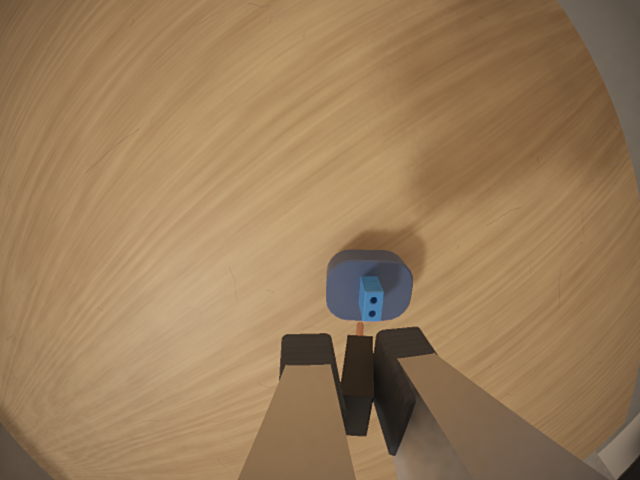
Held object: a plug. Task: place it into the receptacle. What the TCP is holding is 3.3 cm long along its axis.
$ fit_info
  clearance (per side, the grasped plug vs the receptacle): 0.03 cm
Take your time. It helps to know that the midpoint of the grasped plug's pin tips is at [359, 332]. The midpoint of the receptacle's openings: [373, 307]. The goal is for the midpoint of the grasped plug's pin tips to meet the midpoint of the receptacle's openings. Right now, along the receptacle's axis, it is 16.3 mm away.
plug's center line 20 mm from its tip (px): [356, 375]
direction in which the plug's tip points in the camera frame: [0.18, -0.17, 0.97]
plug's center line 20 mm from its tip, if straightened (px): [367, 379]
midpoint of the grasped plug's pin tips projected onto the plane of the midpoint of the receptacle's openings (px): [354, 306]
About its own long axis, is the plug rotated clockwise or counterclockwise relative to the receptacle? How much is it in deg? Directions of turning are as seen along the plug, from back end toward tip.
1° counterclockwise
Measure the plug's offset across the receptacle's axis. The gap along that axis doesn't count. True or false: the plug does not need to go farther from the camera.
False
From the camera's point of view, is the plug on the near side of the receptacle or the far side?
The near side.
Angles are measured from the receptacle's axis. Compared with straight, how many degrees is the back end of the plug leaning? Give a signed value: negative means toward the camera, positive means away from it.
-5°
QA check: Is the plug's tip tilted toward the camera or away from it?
The tip is tilted 5° away from the camera.
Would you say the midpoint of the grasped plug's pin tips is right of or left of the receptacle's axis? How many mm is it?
6 mm left
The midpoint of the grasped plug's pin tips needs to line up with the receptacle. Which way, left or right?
right
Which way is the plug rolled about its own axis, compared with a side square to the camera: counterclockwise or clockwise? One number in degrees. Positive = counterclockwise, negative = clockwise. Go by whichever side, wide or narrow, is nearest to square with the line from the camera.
-2
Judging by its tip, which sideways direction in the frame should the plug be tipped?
Left
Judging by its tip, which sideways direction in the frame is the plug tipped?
Right
